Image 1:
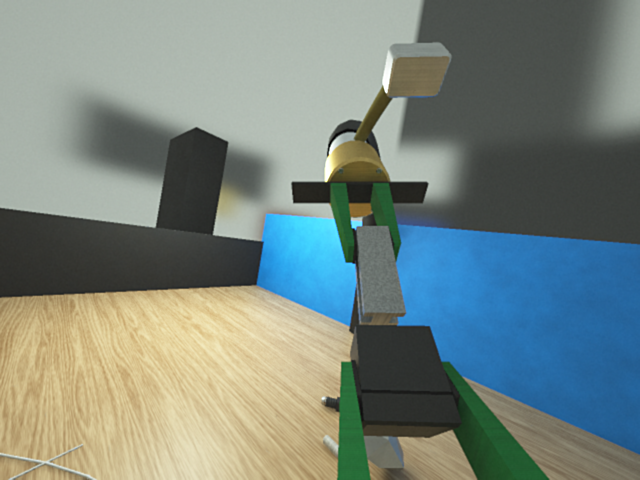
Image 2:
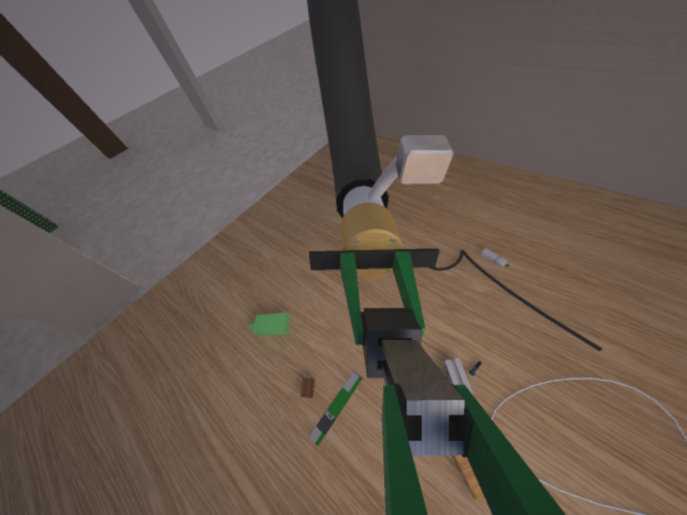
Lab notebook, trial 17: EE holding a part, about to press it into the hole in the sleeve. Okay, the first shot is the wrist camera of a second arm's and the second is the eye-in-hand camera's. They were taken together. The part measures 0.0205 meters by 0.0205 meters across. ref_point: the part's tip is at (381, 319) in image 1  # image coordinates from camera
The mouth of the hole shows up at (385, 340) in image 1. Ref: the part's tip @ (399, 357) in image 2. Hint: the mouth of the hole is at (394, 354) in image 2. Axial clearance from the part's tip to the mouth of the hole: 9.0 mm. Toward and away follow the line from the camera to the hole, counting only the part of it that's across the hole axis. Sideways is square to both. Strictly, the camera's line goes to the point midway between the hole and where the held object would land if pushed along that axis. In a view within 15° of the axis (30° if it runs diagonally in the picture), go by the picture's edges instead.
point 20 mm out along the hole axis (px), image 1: (379, 304)
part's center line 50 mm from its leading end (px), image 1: (371, 244)
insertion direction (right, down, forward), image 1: [-0.03, 0.70, -0.71]
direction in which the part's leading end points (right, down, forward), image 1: [-0.02, 0.79, -0.61]
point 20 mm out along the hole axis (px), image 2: (401, 374)
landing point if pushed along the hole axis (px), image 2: (396, 348)
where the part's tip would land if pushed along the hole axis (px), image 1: (384, 336)
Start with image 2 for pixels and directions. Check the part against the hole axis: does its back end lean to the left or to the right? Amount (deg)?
right, 3°
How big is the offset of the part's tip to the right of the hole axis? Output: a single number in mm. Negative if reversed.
2.5
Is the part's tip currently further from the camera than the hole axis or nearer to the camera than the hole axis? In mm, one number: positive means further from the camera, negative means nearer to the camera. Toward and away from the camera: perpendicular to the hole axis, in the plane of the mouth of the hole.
-3.0
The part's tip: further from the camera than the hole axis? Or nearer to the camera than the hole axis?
nearer
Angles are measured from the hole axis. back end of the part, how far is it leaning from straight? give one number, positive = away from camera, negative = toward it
-7°
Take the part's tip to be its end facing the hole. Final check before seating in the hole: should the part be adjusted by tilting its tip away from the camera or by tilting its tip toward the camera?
It should be adjusted by tilting its tip 7° toward the camera.
